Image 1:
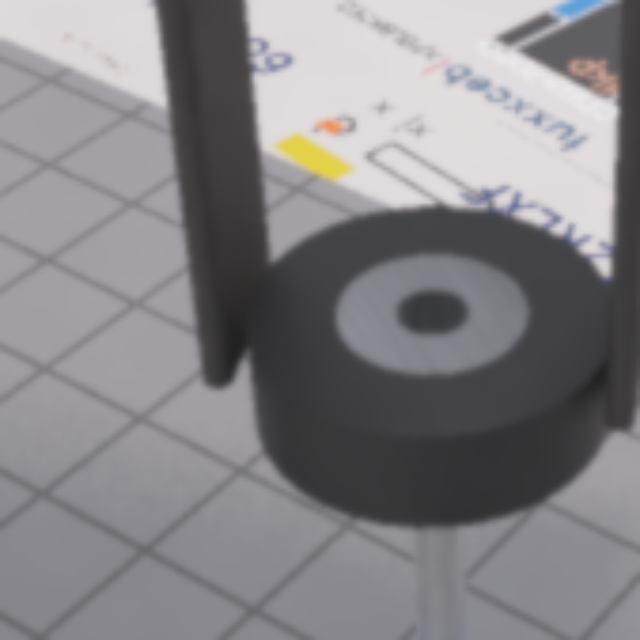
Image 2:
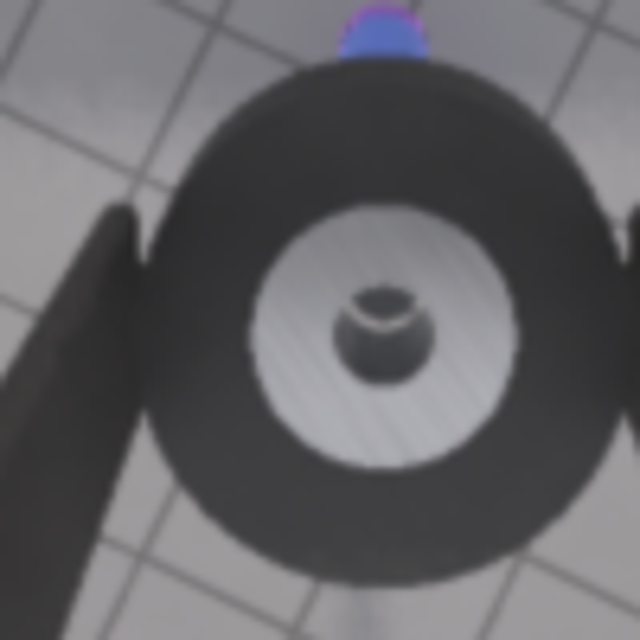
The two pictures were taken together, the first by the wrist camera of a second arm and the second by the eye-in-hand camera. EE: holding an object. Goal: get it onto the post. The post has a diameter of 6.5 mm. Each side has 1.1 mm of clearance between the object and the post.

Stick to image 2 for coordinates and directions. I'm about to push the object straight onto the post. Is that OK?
Yes. It's lined up and straight, so push it straight on.
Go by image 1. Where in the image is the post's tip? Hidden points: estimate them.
[435, 412]
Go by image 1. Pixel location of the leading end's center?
[435, 408]
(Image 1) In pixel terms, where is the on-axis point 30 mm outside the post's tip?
[429, 213]
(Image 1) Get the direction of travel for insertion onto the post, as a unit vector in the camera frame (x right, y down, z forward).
[-0.05, 0.78, 0.63]
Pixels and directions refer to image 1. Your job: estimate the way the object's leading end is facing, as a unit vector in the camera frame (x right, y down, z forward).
[-0.05, 0.78, 0.63]
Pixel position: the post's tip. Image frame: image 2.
[384, 287]
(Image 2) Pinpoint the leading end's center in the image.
[383, 282]
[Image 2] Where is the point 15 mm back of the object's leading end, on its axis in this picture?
[383, 336]
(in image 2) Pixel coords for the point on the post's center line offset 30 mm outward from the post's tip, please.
[384, 408]
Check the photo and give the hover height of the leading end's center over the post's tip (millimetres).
0.1 mm
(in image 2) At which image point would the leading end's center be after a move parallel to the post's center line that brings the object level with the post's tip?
[383, 282]
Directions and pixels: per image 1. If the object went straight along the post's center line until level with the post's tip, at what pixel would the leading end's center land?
[435, 409]
